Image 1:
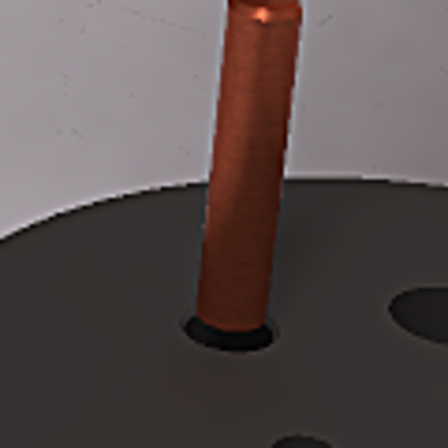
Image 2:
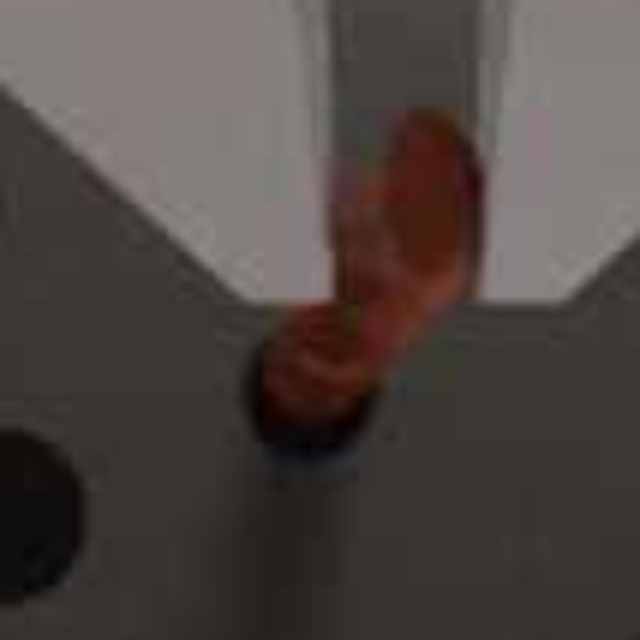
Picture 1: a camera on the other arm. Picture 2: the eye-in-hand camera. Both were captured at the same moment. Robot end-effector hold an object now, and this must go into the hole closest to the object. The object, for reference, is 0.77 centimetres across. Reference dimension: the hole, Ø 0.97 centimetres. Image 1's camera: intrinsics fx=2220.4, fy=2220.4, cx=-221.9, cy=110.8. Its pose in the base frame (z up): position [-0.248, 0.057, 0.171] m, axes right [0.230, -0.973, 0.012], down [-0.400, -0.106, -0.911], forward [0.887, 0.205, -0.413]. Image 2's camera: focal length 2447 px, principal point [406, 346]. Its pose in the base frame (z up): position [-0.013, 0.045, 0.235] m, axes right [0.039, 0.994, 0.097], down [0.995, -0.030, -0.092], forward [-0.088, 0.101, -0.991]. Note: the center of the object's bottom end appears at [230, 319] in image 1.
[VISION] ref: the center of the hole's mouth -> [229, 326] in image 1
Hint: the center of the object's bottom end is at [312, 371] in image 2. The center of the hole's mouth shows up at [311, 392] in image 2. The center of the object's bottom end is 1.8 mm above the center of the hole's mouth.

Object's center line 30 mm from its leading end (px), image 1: [258, 70]
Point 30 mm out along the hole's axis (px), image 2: [338, 358]
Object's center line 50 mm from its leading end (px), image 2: [362, 291]
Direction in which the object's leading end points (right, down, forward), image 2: [-0.10, 0.10, 0.99]
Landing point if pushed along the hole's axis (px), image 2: [310, 373]
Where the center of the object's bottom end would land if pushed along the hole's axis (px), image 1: [228, 333]
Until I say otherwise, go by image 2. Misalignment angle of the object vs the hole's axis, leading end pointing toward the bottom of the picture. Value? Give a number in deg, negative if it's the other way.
0
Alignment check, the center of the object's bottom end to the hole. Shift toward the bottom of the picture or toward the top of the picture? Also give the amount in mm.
Down, 1.5 mm
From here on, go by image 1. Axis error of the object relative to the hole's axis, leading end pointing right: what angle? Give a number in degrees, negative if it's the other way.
0
